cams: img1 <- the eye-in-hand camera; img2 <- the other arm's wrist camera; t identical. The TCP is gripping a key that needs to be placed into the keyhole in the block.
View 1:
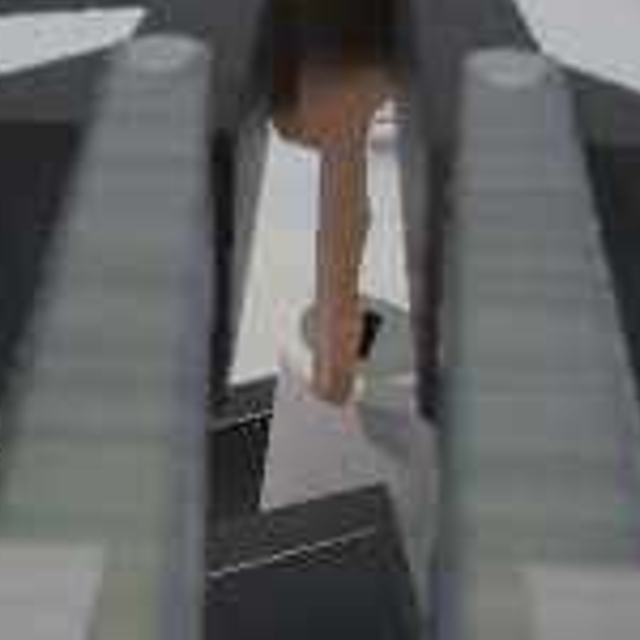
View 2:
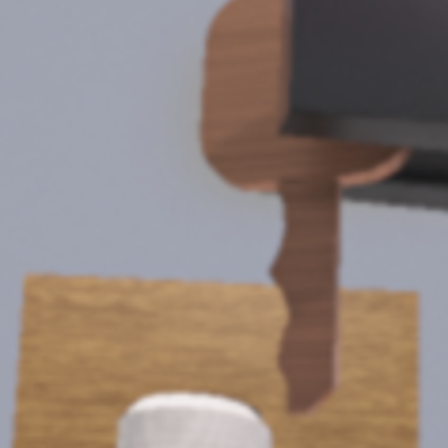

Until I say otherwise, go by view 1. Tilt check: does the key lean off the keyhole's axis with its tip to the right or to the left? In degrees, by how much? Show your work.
Tip at (339, 397)
30 mm back along its center line: (350, 95)
If it were straight, that would be at (380, 101)
The difference has a component of 30.3 px to the left
At about 10.24 px/mm, that's 30.3 / 10.24 = 3.0 mm
Its tail end leans asin(3.0 / 30) = 6° that way, so its tip points to the right
=> right, 6°
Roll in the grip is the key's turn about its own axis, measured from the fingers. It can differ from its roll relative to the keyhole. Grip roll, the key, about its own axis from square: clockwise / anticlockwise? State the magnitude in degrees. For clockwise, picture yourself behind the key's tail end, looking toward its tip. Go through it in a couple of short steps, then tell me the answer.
Across its tip, its midline runs from (330, 394) to (348, 400)
Square in the fingers, that would run from (328, 397) to (349, 398)
So it's rolled about 26° clockwise
=> clockwise, 26°
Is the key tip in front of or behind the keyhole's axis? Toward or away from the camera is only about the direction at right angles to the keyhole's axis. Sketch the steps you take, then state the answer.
View 1: tip at (339, 397), keyhole at (365, 334)
View 2: tip at (299, 414), keyhole at (198, 412)
Let g be the gap along the axis, d the offset away from view 1's camera, and s the offset to the right in view 1
s ≈ -1.8 mm
In view 1 it looks -5.7 mm out along the axis: 0.85 g + 0.53 d = -5.7
In view 2 it looks 11.3 mm across the axis (right is positive): -1.0 d = 11.3
Solving: g = 0.3 mm, d = -11.3 mm
=> in front
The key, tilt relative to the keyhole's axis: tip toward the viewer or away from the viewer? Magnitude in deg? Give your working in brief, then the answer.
Tip at (339, 397)
30 mm back along its center line: (350, 95)
If it were straight, that would be at (380, 101)
The difference has a component of 2.1 px away from the viewer
At about 4.28 px/mm, that's 2.1 / 4.28 = 0.5 mm
Its tail end leans asin(0.5 / 30) = 1° that way, so its tip points toward the viewer
=> toward, 1°
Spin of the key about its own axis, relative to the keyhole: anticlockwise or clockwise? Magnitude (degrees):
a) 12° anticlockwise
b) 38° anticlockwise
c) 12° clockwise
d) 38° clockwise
c
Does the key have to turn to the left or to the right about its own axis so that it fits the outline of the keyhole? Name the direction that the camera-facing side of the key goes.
right
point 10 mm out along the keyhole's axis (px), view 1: (377, 244)
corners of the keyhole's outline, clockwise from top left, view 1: (365, 309), (384, 315), (365, 361), (344, 355)
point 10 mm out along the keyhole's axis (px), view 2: (204, 329)
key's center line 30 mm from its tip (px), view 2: (306, 165)
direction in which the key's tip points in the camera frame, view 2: [-0.06, 0.95, -0.32]
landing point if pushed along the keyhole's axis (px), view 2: (299, 416)
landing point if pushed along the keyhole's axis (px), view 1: (338, 400)
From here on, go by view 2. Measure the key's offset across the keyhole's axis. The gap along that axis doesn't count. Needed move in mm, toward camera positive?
-1.3 mm
